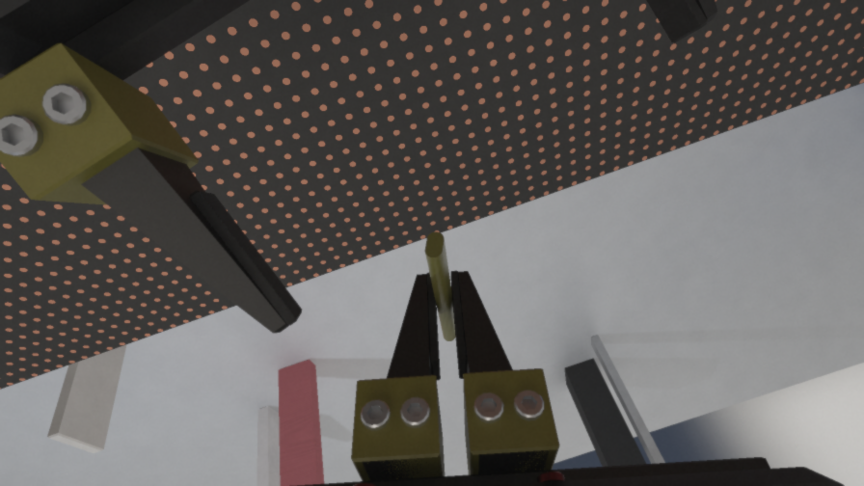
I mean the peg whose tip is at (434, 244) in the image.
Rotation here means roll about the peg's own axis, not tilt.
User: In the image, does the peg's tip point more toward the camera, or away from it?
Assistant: toward
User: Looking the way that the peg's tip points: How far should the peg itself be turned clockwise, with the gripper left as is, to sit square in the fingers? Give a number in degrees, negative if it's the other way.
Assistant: 11.3
